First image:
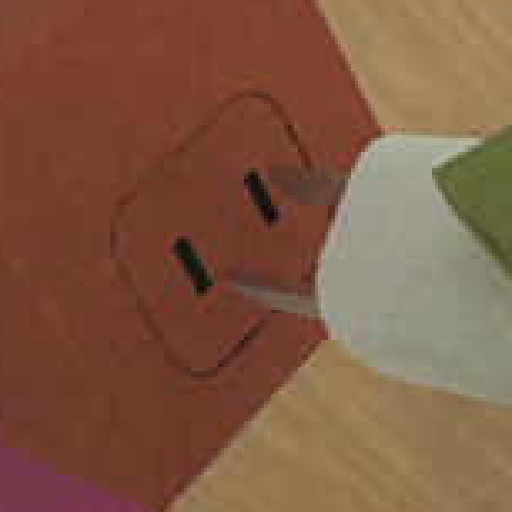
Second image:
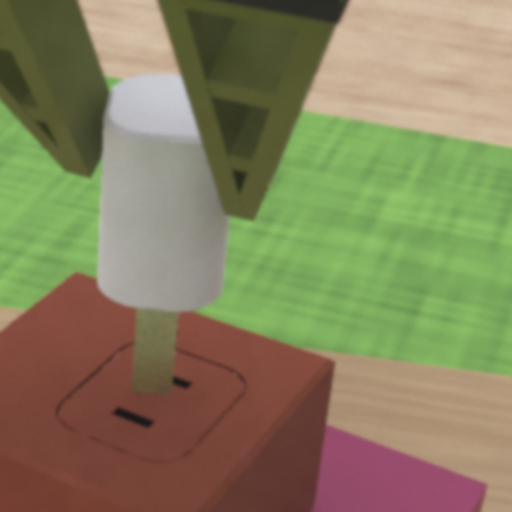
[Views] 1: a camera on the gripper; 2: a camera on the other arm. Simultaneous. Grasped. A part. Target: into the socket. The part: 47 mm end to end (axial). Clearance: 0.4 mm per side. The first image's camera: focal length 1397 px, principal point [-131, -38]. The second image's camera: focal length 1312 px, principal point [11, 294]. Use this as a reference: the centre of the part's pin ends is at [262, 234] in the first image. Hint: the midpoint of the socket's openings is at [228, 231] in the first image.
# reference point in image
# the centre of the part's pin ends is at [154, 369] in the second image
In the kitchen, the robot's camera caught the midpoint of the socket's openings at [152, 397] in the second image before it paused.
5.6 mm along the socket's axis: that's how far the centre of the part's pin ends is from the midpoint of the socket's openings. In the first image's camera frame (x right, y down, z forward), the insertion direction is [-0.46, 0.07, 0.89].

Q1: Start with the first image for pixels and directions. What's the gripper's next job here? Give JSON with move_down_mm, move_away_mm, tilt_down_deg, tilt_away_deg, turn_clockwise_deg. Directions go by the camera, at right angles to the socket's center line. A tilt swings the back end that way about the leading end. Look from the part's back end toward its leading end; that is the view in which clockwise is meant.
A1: {"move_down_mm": 0.2, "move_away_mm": -0.1, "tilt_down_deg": 0, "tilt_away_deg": -1, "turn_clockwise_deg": 26}

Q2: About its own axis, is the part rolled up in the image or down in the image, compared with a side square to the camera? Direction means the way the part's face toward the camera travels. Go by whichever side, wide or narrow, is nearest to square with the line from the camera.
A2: Up

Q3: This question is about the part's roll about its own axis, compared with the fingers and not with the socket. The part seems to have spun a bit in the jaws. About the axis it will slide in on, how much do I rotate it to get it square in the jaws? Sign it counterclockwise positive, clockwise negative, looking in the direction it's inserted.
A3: -22°

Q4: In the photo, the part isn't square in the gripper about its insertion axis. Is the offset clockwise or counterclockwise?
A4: Counterclockwise

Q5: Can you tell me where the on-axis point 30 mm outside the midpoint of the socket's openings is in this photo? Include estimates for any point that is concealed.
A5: [441, 263]

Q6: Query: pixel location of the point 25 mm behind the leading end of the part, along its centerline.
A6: [449, 262]

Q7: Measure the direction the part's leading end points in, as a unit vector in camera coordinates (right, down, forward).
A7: [-0.47, 0.07, 0.88]

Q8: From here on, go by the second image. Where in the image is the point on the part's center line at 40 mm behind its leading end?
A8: [170, 146]

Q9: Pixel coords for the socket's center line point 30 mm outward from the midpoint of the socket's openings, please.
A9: [161, 240]

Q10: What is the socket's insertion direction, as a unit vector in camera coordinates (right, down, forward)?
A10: [0.01, 0.85, 0.53]

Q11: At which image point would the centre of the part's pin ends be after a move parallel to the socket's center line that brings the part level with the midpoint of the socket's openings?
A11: [152, 397]

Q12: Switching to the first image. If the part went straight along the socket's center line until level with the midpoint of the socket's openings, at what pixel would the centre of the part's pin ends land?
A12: [228, 229]

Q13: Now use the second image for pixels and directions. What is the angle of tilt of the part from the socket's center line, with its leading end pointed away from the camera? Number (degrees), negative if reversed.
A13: 0
